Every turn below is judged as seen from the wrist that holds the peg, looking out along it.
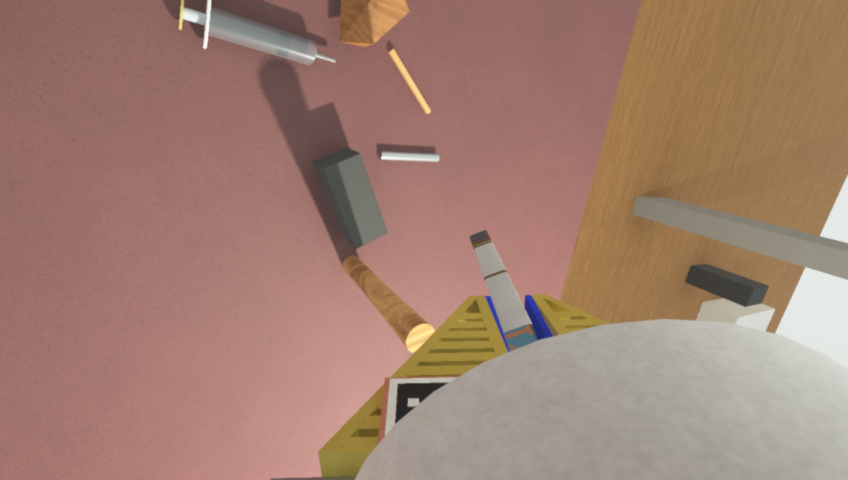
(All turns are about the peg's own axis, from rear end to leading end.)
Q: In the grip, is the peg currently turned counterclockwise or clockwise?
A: Counterclockwise
